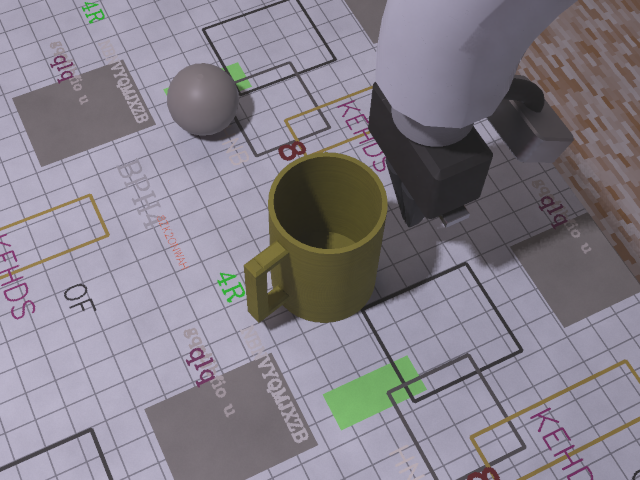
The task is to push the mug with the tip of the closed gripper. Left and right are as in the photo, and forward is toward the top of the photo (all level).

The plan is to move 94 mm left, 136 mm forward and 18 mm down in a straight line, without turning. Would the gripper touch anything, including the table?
No
